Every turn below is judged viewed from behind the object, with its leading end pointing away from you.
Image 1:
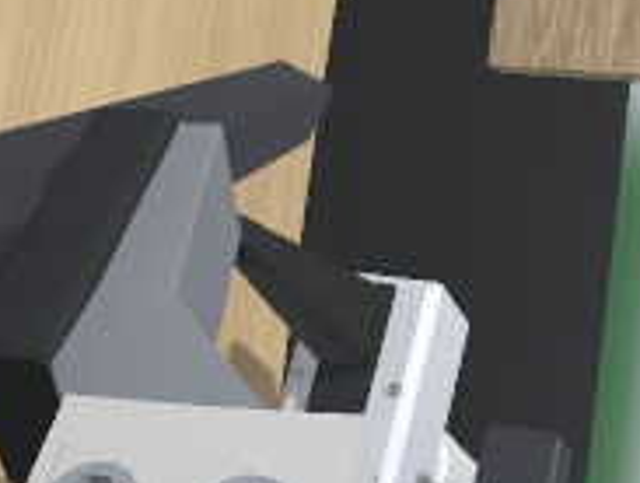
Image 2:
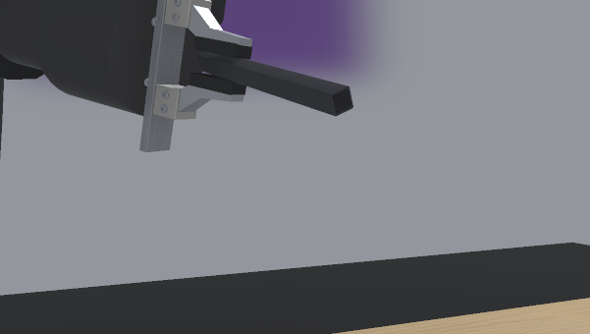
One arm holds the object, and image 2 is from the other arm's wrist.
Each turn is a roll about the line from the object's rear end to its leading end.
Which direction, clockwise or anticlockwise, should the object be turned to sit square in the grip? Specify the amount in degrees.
anticlockwise, 27°
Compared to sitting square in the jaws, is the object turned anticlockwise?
no
